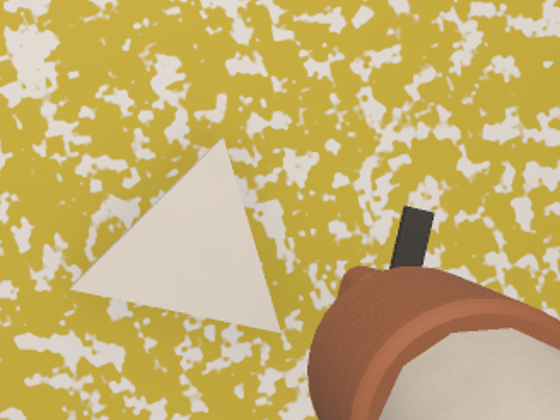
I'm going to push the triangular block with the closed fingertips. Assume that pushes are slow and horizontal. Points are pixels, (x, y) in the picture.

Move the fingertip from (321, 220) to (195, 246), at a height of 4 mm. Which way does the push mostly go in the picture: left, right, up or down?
left

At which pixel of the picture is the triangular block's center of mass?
(190, 251)

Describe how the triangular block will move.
It slides along with almost no turn.
